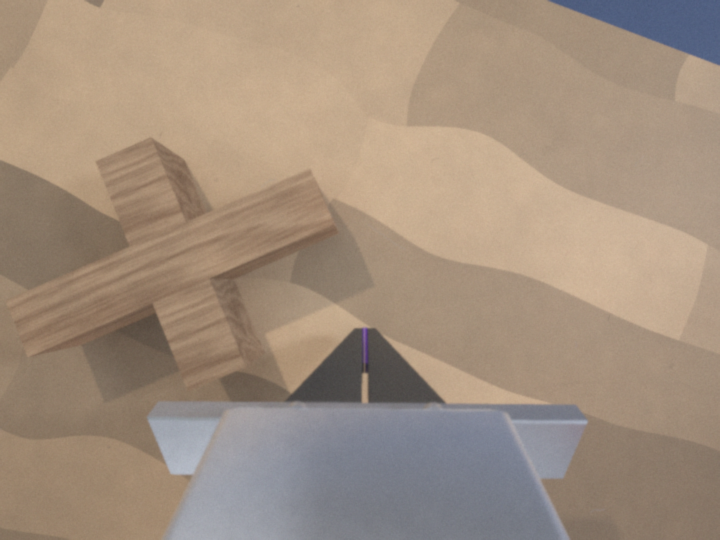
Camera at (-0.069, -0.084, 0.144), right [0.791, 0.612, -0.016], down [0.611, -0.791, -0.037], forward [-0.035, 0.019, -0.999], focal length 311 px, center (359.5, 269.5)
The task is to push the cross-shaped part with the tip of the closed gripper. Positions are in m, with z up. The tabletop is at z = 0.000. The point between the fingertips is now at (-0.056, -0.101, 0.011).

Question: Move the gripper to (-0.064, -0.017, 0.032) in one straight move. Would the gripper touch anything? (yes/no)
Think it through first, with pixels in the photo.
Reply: Path of the gripper's tip: (364, 331) to (489, 145)
Height above the table: 0.011 m to 0.032 m
Nothing is in the way.
Answer: no
